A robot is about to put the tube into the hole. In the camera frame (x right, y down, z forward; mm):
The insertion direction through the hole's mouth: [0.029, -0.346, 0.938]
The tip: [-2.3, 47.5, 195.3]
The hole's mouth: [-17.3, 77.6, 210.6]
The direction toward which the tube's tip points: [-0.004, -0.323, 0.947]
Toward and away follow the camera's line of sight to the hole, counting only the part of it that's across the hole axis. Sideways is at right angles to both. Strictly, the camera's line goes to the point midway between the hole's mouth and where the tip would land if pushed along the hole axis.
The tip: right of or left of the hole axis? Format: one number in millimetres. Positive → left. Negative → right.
-11
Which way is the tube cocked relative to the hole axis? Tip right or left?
left
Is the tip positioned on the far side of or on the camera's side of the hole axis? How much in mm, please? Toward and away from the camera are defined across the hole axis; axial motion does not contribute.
camera's side, 35 mm
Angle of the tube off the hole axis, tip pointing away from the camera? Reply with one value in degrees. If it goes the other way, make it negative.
2
